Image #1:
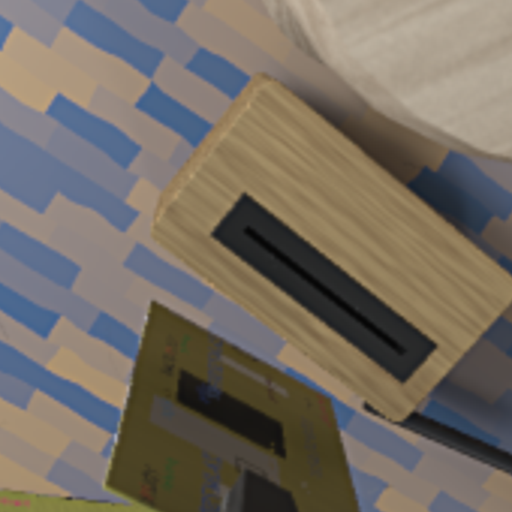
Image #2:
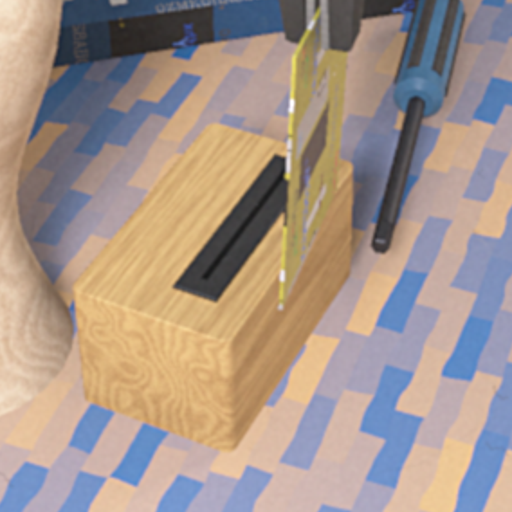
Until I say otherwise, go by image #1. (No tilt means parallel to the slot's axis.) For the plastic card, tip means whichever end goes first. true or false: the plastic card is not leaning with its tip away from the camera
true
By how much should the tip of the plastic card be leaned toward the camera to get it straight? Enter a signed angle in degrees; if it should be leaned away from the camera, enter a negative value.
-2°
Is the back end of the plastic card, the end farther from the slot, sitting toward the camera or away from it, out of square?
Away from it
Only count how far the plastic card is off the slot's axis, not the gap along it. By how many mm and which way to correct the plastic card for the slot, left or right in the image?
25.3 mm right
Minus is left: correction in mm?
25.3 mm
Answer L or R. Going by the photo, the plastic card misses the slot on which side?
L
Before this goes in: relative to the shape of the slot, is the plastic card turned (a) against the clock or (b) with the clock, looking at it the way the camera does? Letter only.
a
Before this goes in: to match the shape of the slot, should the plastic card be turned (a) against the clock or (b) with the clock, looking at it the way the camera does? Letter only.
b
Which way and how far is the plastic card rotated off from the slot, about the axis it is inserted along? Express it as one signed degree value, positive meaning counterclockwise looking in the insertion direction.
+8°
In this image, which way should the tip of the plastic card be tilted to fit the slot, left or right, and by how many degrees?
Left, 2 degrees
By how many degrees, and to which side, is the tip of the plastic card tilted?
2° to the right
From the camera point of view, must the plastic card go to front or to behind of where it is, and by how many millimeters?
To front, 6.6 mm
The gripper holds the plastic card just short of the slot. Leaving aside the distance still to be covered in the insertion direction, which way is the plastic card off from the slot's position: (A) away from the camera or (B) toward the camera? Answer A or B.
A
